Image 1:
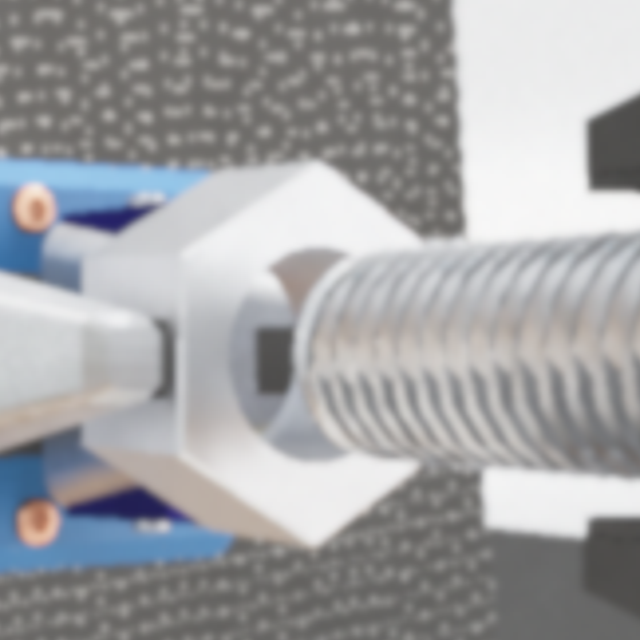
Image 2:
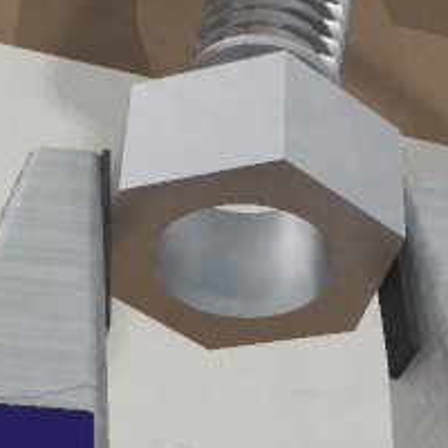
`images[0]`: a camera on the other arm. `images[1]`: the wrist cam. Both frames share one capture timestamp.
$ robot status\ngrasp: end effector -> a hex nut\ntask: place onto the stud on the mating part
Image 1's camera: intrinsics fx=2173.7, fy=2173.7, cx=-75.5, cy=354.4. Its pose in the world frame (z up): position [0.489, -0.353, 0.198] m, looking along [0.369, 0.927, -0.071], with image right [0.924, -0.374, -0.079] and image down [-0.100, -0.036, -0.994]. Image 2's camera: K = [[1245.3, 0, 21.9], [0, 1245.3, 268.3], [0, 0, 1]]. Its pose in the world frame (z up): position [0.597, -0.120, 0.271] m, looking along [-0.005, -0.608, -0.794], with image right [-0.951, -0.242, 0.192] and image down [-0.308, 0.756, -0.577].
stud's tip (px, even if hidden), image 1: (382, 354)
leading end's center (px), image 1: (319, 354)
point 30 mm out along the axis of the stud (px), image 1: (184, 354)
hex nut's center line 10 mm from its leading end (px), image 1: (241, 352)
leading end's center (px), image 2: (247, 157)
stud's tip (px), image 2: (259, 96)
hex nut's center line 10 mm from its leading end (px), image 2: (243, 234)
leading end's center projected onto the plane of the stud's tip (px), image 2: (259, 96)
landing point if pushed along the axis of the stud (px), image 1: (382, 354)
